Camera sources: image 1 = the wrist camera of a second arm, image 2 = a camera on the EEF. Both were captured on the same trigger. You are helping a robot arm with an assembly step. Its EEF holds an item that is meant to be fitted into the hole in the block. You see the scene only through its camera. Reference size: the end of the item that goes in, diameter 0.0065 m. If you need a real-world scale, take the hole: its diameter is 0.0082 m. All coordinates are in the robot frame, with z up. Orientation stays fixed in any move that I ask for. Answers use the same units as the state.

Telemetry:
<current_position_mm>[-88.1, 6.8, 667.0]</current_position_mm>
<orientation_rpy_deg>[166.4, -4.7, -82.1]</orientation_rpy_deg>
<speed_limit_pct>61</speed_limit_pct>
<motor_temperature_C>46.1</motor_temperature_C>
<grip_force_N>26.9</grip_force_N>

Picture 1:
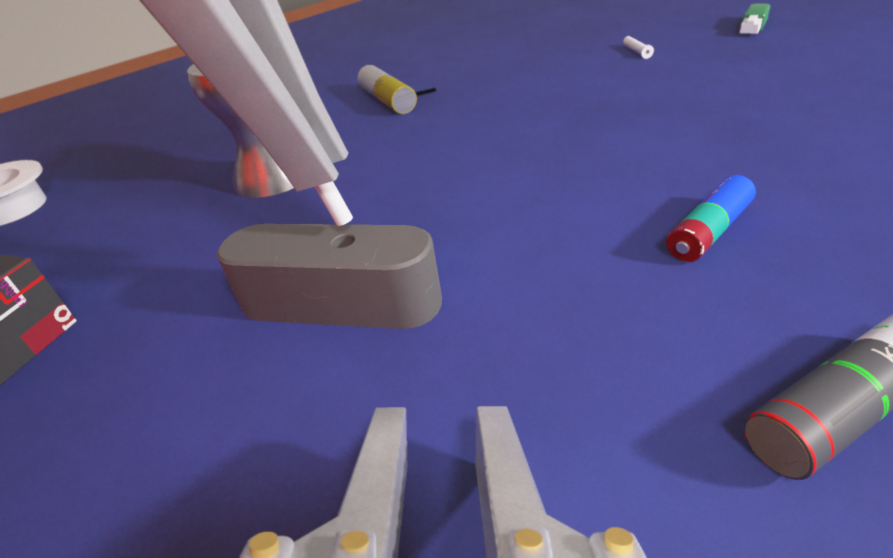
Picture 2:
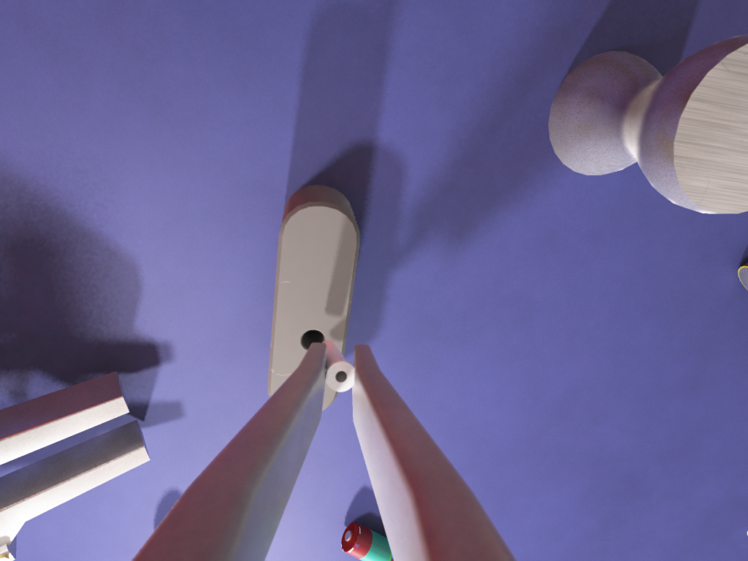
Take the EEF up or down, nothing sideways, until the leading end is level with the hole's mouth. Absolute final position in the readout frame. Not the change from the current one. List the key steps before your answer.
Now at [-88.1, 6.8, 667.0]
Move by [0.0, 0.0, -5.3]
x: -88.1 + 0.0 = -88.1
y: 6.8 + 0.0 = 6.8
z: 667.0 - 5.3 = 661.7
So: [-88.1, 6.8, 661.7]
